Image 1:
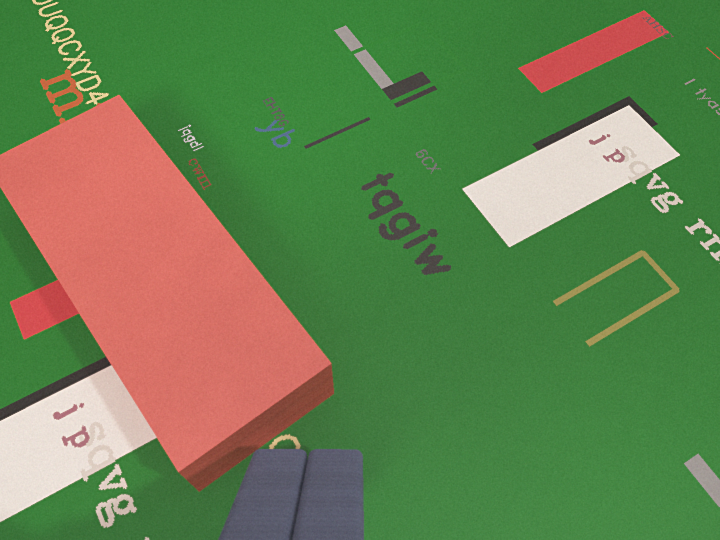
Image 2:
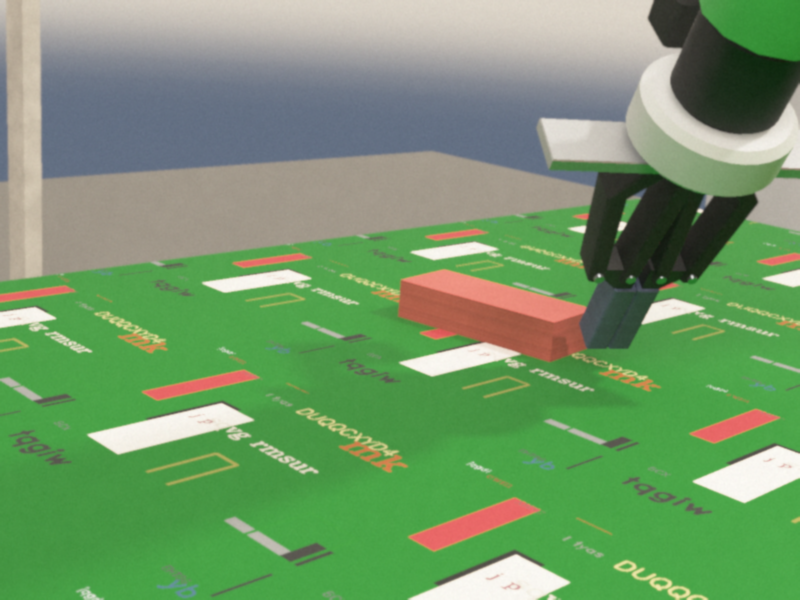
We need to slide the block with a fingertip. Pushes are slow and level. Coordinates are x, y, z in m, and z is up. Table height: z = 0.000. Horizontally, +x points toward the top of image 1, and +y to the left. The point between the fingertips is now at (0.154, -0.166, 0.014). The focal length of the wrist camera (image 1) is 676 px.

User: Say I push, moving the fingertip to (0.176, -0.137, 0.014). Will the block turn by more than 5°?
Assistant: Yes
